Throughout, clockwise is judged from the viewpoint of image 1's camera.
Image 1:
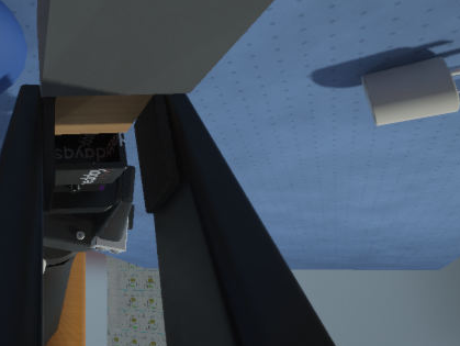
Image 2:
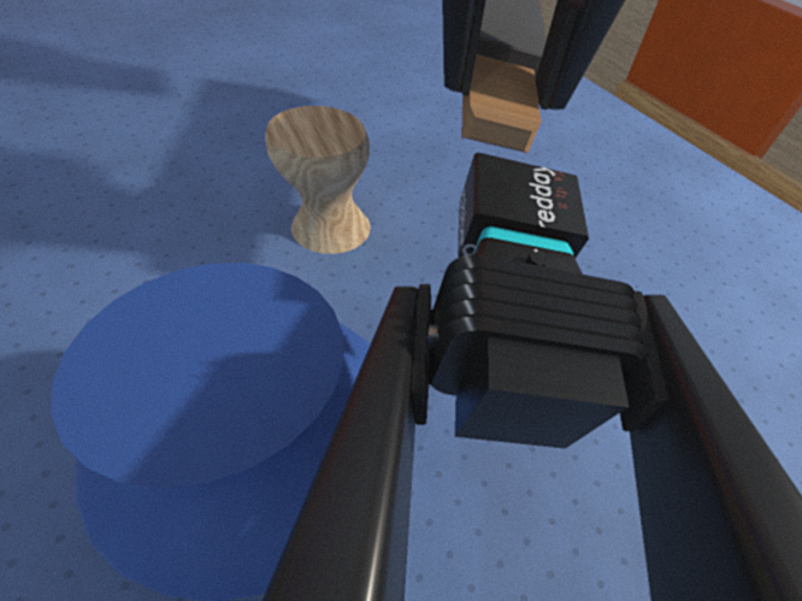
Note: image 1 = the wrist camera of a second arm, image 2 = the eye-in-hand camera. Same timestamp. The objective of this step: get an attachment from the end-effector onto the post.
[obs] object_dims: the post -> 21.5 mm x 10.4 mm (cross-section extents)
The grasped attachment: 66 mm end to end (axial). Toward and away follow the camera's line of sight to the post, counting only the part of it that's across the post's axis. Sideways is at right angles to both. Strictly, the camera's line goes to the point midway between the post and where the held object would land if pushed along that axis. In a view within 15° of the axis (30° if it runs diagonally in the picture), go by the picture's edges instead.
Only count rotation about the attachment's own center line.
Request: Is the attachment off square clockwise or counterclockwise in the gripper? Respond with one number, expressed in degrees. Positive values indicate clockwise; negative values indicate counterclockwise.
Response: -12

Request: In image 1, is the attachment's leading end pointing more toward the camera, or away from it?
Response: Toward

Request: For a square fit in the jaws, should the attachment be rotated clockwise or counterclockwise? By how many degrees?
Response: Clockwise, 12 degrees
